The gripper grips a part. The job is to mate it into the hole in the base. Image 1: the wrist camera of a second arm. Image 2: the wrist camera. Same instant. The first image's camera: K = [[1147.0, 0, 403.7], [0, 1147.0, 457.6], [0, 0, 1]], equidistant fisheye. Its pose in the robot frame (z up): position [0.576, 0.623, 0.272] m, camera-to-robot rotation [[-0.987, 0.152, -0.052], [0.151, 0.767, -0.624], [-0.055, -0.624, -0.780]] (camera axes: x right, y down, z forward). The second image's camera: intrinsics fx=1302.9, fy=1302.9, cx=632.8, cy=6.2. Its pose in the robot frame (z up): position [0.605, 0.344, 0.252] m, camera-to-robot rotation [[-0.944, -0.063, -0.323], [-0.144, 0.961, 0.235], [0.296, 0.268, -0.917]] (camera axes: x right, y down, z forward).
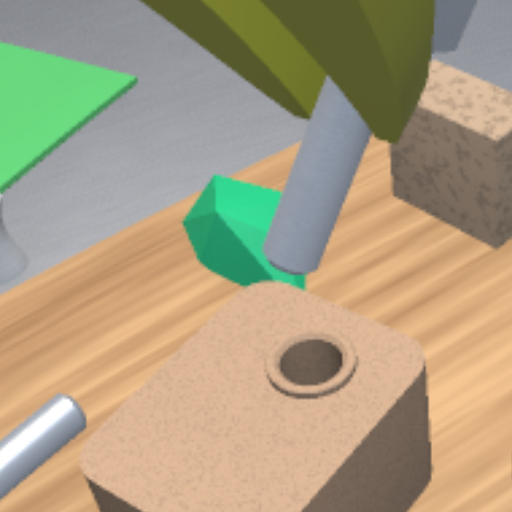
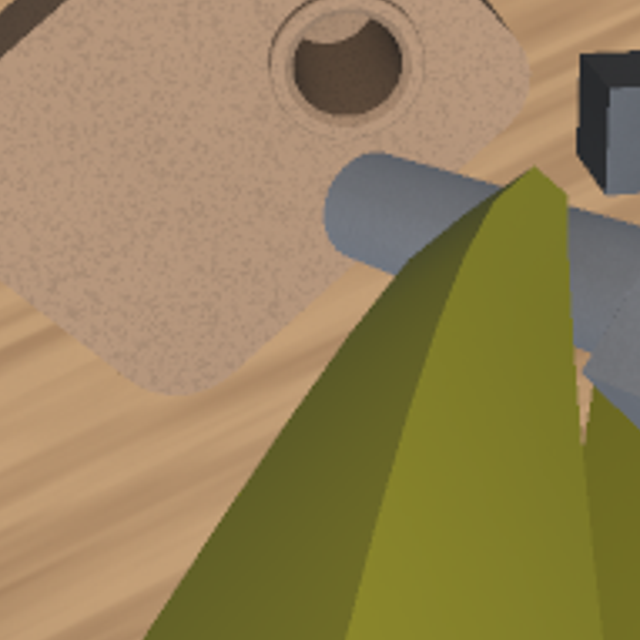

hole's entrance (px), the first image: (310, 358)
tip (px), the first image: (287, 263)
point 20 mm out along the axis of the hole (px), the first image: (301, 304)
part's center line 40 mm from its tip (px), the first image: (345, 115)
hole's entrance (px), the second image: (349, 68)
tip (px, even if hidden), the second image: (362, 203)
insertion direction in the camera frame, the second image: [-0.30, -0.27, 0.92]
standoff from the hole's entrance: 39.4 mm
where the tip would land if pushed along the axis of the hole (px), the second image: (336, 102)
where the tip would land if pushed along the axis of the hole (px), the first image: (307, 375)

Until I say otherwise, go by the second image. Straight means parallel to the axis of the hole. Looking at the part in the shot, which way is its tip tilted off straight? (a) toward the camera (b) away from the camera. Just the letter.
b

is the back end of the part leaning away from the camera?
no

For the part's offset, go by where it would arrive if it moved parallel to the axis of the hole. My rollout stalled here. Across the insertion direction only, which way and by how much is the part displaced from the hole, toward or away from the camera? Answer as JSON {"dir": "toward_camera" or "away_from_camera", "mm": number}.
{"dir": "away_from_camera", "mm": 5.0}

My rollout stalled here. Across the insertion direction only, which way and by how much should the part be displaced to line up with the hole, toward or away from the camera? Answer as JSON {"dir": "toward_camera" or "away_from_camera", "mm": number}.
{"dir": "toward_camera", "mm": 5.0}
